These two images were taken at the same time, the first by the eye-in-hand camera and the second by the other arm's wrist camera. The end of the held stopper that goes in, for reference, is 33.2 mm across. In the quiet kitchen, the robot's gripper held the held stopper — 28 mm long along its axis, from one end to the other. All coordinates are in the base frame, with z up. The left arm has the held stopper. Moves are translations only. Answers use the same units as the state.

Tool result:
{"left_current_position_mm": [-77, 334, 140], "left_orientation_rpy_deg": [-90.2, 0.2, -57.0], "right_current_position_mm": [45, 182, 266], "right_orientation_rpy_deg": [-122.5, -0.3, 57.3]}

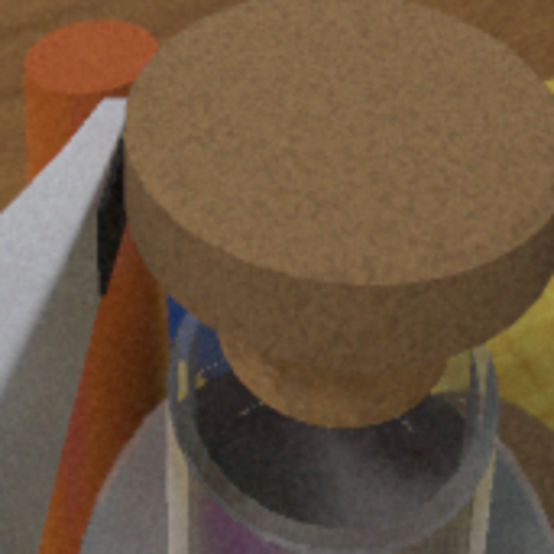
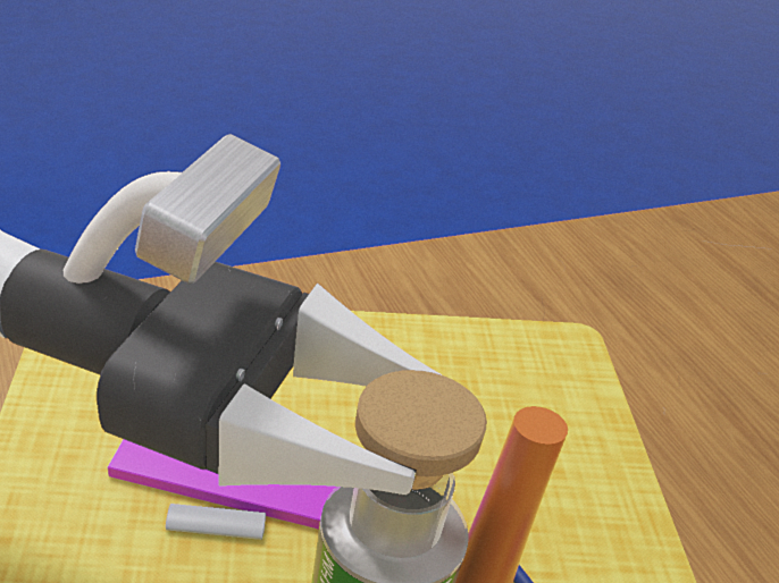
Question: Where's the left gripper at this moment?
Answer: [-77, 334, 140]
